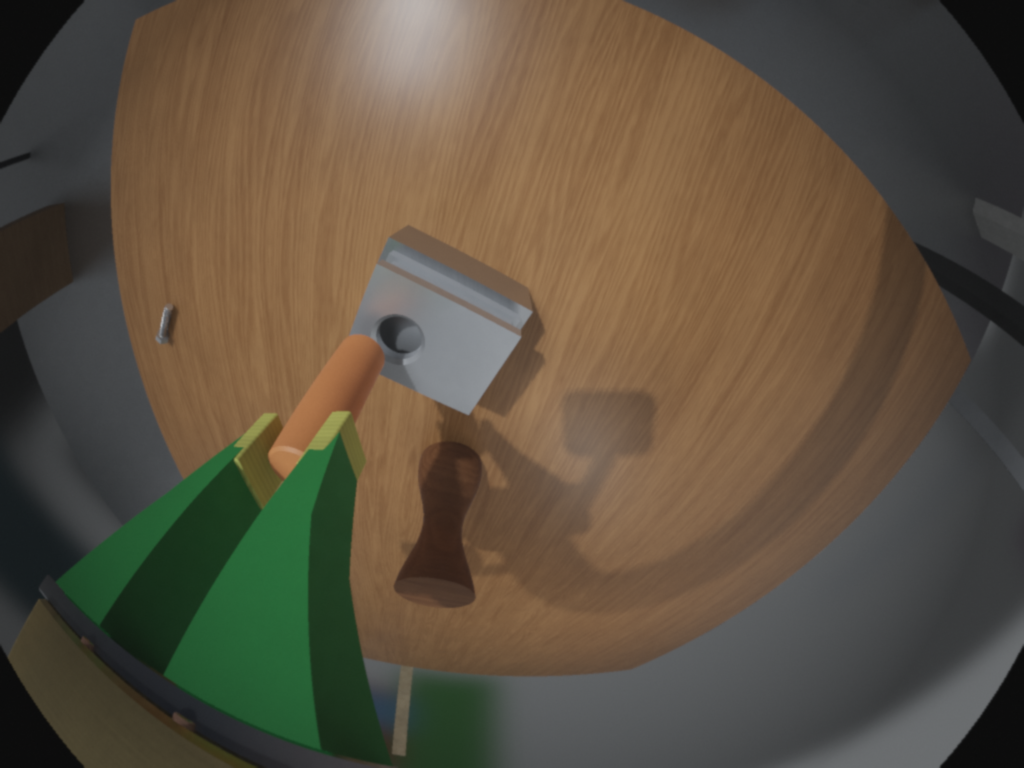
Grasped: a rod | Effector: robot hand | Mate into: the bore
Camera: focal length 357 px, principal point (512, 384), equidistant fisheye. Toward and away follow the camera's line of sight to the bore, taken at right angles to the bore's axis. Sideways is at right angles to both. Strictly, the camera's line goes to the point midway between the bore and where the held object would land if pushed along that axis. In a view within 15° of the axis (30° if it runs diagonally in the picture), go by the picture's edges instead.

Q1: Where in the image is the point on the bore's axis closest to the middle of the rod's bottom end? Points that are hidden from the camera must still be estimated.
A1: (391, 351)
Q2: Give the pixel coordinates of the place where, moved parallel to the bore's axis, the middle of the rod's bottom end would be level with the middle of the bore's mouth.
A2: (370, 343)
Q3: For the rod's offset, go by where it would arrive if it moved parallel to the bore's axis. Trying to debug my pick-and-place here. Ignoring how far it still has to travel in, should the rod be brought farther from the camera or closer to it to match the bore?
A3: Closer
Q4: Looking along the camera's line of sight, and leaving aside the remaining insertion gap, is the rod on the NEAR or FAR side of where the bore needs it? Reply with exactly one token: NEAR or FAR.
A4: FAR
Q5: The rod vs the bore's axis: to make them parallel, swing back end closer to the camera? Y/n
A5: yes
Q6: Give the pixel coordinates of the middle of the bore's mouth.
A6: (397, 340)
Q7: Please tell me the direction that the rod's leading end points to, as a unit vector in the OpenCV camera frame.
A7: [0.00, -0.59, 0.81]
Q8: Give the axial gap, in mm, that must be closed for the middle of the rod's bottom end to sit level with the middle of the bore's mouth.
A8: 11 mm
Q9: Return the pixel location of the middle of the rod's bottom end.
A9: (362, 354)
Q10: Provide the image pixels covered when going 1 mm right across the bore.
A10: 2.2
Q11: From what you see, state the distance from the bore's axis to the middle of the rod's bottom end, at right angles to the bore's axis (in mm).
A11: 14 mm
